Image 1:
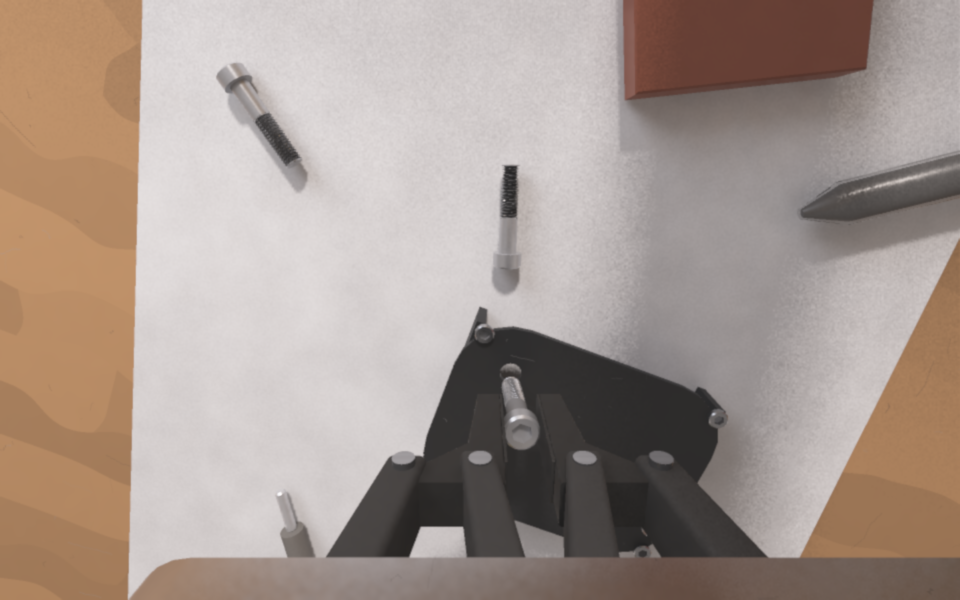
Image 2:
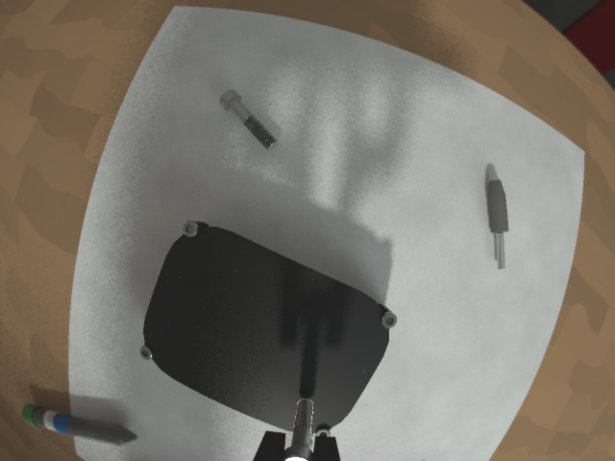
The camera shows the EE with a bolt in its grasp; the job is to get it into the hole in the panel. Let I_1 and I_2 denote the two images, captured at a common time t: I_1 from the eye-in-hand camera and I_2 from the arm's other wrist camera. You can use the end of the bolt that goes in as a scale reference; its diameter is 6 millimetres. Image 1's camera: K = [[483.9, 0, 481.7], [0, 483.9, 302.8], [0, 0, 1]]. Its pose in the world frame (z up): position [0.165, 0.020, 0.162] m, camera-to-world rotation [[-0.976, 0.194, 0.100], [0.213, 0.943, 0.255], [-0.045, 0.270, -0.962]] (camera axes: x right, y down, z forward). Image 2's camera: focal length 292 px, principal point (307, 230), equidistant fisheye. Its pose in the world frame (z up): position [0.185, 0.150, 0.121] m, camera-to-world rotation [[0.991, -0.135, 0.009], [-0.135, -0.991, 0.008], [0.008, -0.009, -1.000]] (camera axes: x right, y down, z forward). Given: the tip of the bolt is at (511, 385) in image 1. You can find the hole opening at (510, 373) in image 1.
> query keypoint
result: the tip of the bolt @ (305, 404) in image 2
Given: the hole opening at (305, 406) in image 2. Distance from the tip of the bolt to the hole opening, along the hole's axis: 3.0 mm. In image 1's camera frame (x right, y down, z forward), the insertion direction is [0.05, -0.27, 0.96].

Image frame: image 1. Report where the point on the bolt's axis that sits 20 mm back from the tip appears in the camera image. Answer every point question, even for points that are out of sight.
(517, 412)
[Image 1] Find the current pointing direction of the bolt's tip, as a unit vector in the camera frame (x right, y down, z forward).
[-0.03, -0.20, 0.98]
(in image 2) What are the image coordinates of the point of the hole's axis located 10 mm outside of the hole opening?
(305, 420)
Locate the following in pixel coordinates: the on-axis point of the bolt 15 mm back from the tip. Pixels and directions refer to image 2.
(302, 429)
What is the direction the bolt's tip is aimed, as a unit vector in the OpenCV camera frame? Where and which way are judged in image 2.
[0.07, -0.06, 1.00]
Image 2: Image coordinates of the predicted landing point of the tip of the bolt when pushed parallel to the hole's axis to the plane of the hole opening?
(305, 400)
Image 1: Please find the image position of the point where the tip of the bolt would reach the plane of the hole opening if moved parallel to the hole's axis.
(510, 381)
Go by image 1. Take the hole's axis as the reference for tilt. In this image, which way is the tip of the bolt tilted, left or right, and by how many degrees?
Left, 4 degrees
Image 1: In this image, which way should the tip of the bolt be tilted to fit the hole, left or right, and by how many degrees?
Right, 4 degrees
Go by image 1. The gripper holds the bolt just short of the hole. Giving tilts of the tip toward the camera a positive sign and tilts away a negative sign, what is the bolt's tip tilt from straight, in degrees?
-4°
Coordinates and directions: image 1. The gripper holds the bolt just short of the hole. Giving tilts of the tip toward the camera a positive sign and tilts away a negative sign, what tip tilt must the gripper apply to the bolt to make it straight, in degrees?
+4°
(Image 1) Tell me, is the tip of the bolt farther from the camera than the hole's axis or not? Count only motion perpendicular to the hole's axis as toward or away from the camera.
yes
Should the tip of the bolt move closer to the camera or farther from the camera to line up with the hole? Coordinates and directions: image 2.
farther
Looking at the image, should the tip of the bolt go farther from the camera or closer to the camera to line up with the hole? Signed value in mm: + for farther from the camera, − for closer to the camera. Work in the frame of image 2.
3
